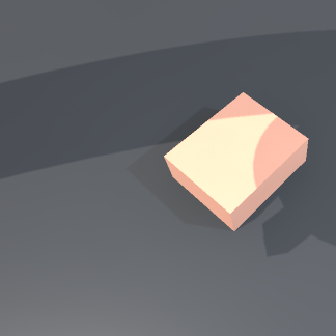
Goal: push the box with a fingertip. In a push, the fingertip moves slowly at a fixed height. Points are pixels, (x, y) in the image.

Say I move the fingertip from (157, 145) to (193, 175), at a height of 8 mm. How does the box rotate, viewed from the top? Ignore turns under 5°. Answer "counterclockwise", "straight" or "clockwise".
counterclockwise
